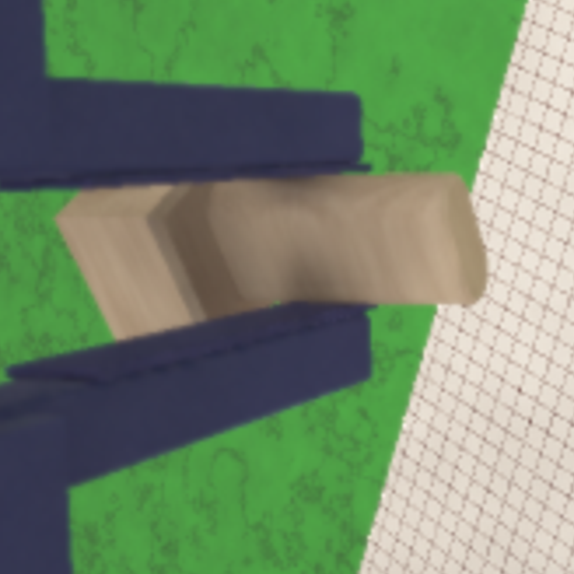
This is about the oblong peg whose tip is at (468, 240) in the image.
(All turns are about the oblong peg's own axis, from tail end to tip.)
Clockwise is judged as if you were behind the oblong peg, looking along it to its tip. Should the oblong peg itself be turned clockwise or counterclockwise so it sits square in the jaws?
counterclockwise
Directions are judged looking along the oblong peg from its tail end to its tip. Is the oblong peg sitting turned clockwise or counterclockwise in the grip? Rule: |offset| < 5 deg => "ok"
clockwise
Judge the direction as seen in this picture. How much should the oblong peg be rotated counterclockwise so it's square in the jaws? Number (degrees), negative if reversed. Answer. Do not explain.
-32.0
